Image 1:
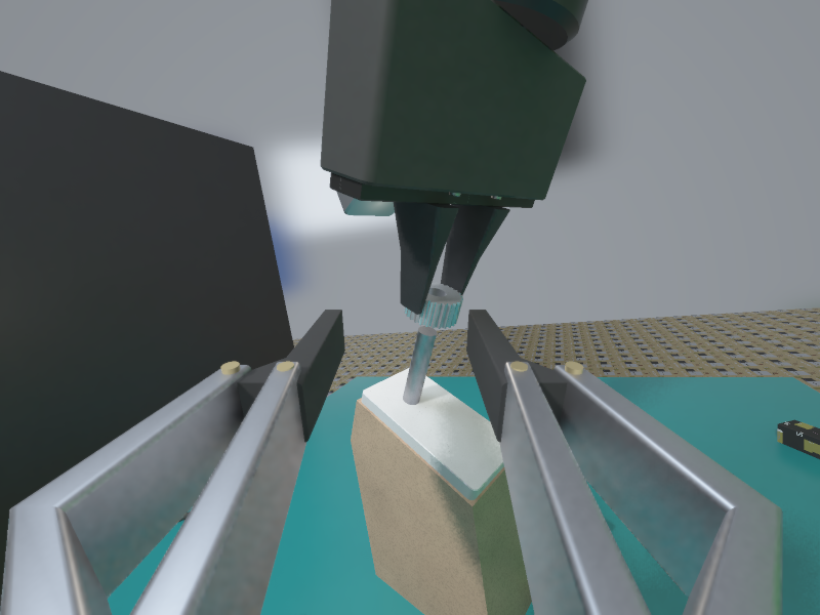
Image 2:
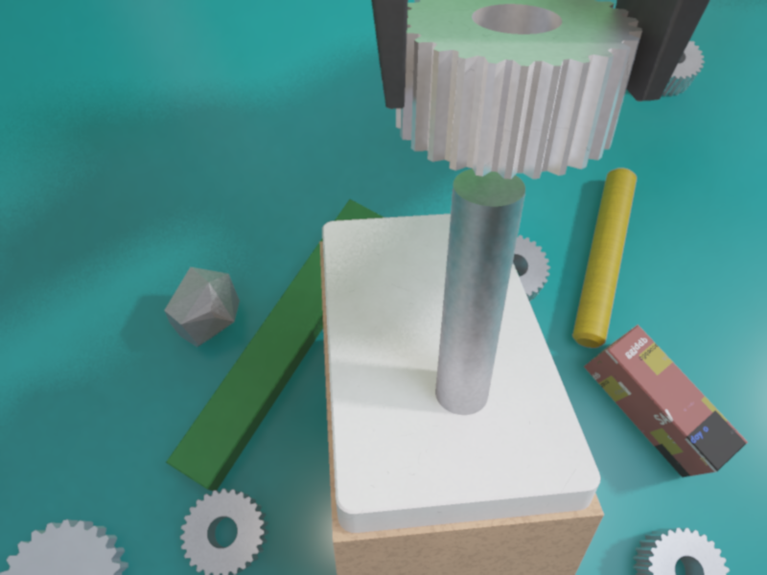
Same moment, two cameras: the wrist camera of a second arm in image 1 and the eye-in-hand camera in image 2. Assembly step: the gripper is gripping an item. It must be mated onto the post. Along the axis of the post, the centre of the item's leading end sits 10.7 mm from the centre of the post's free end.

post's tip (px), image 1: (427, 331)
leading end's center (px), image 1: (430, 315)
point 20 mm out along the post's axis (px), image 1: (435, 300)
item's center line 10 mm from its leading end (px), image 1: (434, 299)
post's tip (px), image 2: (489, 185)
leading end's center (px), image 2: (502, 122)
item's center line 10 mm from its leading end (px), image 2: (511, 52)
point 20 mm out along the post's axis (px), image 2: (506, 57)
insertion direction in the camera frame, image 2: [0.00, 0.74, 0.67]
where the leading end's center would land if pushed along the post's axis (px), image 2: (493, 185)
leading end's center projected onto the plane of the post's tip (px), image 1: (426, 331)
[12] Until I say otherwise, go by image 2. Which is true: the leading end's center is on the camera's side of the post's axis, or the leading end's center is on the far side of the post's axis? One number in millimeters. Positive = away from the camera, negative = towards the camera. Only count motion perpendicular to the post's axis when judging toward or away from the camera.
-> +0.1
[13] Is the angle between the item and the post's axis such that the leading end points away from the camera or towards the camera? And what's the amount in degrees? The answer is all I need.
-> 0.0°
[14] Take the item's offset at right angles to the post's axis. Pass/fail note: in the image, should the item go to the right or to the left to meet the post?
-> To the left
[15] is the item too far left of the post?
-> no
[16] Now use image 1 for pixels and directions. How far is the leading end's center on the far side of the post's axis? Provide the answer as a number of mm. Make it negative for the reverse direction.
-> -0.5
